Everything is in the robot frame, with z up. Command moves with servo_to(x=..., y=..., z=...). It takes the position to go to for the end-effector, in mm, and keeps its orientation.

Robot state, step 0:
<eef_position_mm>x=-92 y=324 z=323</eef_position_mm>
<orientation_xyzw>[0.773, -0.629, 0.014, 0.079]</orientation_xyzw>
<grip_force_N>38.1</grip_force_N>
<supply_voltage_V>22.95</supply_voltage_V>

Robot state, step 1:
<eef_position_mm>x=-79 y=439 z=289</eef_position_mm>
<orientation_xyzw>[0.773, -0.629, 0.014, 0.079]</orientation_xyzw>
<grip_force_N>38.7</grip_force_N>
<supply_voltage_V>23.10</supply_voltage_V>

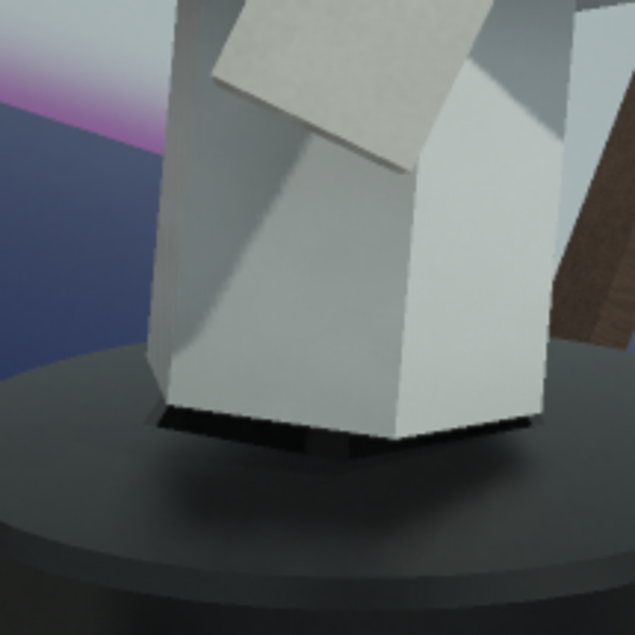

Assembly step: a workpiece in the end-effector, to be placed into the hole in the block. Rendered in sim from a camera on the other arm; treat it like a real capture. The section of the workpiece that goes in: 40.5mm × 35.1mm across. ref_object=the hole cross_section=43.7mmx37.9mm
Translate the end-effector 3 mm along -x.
servo_to(x=-82, y=439, z=289)
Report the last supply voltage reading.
23.10 V
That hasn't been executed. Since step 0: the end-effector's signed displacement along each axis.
x=13 y=115 z=-34
